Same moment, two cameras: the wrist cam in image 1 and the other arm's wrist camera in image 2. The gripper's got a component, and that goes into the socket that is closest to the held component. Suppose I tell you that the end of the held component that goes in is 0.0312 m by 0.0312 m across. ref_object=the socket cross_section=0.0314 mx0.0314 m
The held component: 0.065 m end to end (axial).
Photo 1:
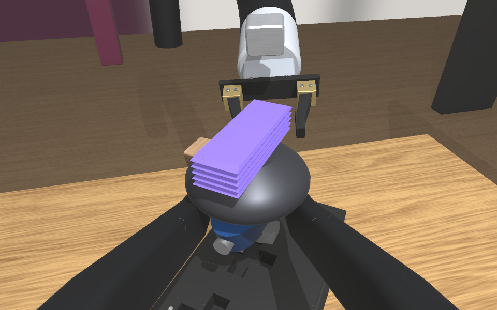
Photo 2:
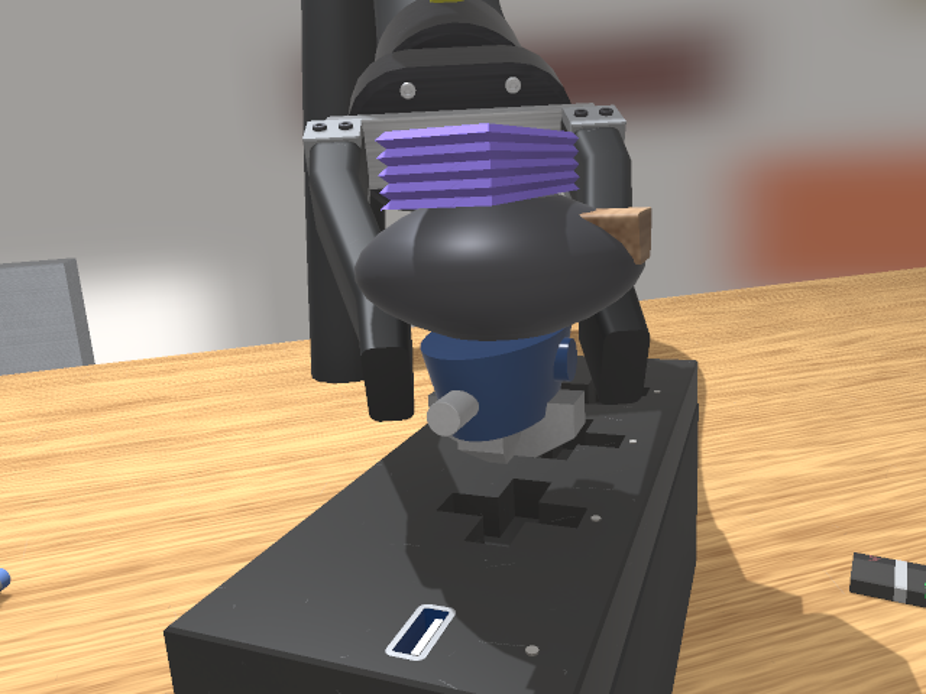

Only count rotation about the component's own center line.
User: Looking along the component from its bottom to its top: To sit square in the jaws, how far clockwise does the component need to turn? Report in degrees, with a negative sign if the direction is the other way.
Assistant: +25.1
